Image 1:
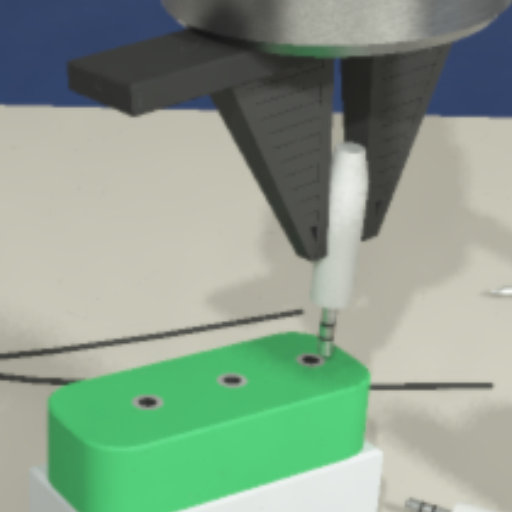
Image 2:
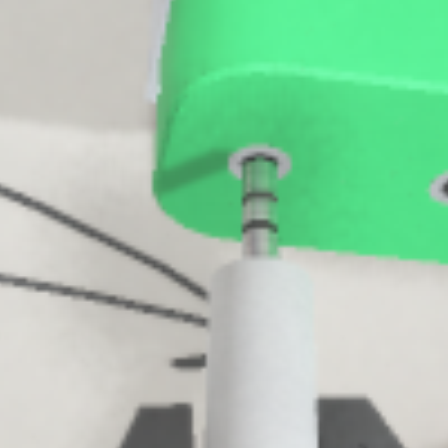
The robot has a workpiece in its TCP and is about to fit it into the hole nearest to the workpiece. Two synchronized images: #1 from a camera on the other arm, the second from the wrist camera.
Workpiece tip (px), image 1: (324, 354)
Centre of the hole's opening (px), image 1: (310, 360)
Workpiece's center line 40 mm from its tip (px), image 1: (344, 189)
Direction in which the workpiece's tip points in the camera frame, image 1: [-0.10, 0.87, 0.47]
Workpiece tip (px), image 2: (259, 166)
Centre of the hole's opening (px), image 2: (259, 164)
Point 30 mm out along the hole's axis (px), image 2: (259, 439)
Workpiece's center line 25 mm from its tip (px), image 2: (261, 393)
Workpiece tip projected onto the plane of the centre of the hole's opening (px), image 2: (259, 142)
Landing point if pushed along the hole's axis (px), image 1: (322, 366)
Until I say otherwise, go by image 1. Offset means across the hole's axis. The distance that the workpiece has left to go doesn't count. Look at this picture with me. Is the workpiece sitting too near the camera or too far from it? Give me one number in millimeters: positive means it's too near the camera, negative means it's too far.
+2.5 mm
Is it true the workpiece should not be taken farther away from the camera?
No
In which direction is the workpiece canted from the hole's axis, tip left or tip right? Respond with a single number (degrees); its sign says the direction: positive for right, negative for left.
-2
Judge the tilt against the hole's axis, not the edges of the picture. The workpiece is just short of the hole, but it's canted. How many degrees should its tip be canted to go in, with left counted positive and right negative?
-2°
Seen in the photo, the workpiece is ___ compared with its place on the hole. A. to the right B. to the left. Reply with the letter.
A
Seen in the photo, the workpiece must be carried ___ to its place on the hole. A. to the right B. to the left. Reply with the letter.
B
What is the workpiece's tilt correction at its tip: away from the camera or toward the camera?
The tip needs 2° toward the camera.
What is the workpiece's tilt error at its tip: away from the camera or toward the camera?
The tip is off by 2° away from the camera.
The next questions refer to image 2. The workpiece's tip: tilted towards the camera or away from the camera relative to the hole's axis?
Away
